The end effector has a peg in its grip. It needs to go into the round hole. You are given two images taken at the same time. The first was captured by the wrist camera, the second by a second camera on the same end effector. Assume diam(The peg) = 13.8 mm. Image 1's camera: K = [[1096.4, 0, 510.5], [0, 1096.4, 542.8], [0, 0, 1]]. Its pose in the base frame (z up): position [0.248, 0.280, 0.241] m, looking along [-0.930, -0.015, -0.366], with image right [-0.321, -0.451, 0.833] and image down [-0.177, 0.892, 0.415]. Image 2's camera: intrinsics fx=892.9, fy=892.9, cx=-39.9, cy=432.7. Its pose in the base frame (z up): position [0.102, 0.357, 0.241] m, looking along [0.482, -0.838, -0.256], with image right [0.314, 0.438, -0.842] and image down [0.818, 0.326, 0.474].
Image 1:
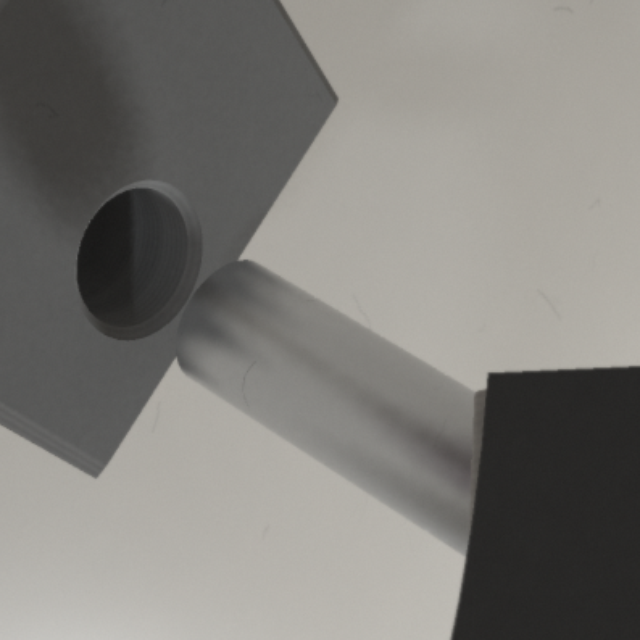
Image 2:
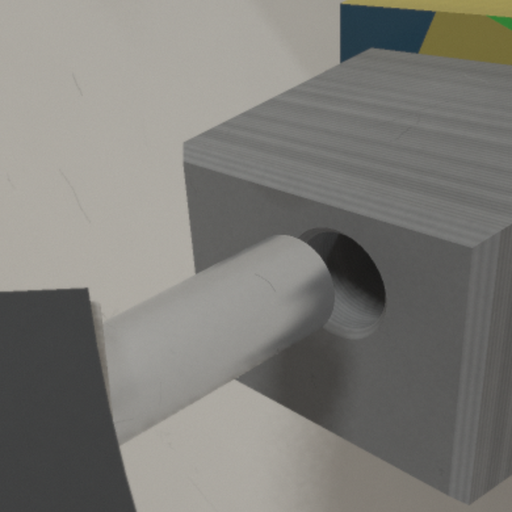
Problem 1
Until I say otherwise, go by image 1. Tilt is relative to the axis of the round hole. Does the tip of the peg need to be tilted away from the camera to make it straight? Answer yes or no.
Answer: yes

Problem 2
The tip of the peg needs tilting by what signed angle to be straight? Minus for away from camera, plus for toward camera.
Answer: -4°

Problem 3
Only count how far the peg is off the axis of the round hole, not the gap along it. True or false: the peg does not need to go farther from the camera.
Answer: True

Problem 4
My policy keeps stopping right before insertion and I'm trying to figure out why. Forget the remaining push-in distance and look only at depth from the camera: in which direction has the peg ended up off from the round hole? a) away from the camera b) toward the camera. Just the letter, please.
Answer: a

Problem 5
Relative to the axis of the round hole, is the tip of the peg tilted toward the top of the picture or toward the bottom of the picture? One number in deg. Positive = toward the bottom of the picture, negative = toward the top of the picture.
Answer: -6

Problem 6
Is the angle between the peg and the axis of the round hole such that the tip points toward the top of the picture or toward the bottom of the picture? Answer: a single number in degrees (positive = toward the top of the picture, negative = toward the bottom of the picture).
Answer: +6

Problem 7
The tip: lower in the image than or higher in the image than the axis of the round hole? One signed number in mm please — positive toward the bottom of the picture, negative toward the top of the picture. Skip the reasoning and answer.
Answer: +2.0

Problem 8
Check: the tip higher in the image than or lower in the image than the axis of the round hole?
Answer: Lower

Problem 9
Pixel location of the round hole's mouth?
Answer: (142, 262)

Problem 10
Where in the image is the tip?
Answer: (226, 322)

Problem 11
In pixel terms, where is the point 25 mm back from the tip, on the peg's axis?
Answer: (415, 439)

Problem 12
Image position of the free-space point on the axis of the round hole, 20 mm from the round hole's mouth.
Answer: (290, 329)

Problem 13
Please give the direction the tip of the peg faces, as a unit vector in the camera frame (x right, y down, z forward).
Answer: [-0.81, -0.51, 0.29]

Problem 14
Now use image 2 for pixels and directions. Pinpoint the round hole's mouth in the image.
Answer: (335, 284)

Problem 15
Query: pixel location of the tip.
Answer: (289, 285)

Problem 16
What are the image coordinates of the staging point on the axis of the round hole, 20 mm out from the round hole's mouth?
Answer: (223, 350)

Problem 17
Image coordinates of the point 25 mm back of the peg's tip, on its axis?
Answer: (148, 362)

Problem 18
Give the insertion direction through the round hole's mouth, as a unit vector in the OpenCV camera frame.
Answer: [0.84, -0.47, 0.26]

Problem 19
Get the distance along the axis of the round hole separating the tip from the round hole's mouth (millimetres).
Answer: 9.1 mm

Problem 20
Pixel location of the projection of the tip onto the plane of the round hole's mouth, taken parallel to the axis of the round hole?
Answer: (340, 256)

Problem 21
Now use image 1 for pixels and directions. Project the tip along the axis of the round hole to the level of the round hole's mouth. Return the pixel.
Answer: (163, 293)
